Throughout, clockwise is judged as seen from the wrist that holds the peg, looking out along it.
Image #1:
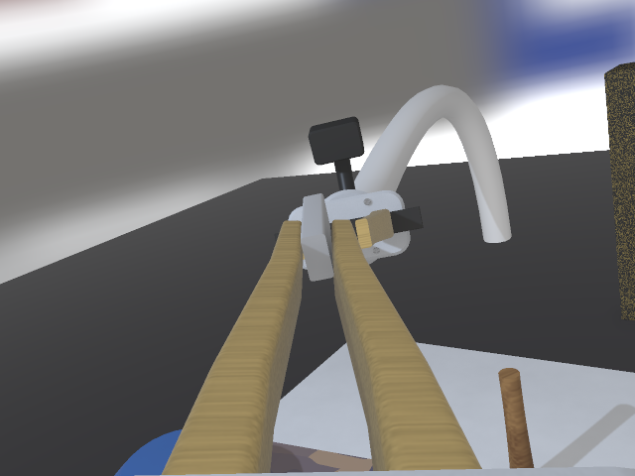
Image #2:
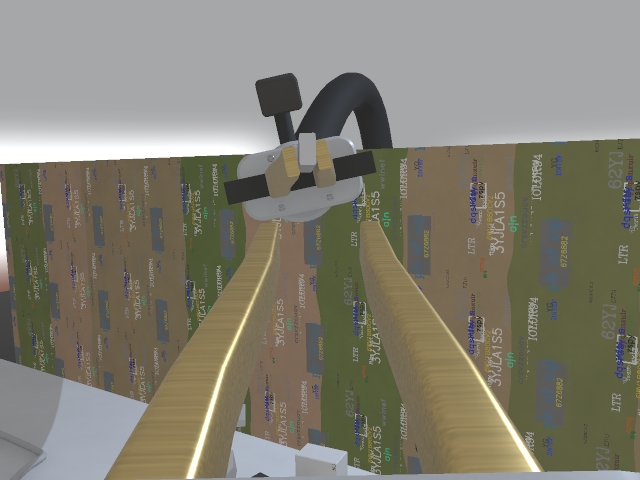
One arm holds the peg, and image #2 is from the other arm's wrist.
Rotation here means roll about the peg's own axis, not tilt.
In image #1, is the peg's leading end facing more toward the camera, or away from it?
away
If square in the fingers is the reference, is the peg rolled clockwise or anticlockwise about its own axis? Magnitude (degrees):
anticlockwise, 11 degrees
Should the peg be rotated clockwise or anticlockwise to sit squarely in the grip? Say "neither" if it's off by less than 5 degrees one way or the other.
clockwise
